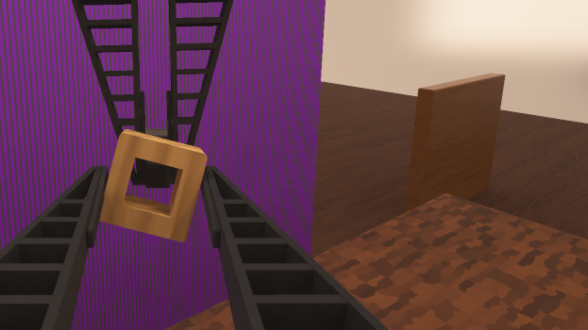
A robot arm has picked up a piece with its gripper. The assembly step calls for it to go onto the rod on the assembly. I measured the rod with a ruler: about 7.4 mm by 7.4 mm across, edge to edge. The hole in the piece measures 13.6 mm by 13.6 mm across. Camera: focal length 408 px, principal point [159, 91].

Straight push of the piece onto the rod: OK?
No. Roll the piece 14.3 degrees counterclockwise, as seen from its back end. Then guide it straight on.
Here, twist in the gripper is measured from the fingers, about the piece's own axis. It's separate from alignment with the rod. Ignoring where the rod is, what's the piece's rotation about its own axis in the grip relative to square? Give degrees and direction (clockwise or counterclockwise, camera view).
14.3° clockwise
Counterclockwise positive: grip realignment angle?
+14.3°
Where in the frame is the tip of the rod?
[157, 177]
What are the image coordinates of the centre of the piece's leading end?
[153, 177]
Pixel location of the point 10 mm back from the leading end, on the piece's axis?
[152, 184]
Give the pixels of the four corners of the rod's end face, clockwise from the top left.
[149, 168], [166, 168], [166, 185], [149, 185]
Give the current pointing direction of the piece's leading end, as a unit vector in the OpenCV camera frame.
[-0.01, 0.01, 1.00]
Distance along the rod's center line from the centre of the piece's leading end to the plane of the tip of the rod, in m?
Unclear when looking along the axis: about 0.0000 to 0.0080 m. A side view would settle it.
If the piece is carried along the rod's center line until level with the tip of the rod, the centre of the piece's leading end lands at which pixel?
[153, 177]
